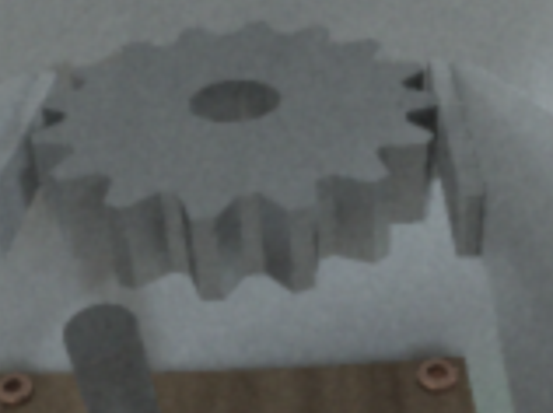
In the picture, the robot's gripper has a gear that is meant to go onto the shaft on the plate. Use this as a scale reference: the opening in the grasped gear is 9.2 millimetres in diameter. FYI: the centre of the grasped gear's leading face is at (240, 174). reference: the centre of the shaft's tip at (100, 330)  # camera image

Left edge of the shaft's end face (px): (62, 336)
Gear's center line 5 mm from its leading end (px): (237, 131)
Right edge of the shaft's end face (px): (138, 323)
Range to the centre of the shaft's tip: 10.4 cm
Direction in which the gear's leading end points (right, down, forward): [0.02, 0.88, 0.47]
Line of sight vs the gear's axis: 58°
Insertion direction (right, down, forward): [0.03, 0.85, 0.53]
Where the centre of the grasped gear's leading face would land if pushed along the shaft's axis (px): (255, 304)
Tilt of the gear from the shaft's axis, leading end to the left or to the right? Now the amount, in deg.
Left, 1°
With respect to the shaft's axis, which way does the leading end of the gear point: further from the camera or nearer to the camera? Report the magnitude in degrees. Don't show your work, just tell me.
Nearer, 4°
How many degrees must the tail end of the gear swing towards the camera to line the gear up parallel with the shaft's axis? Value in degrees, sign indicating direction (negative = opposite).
+4
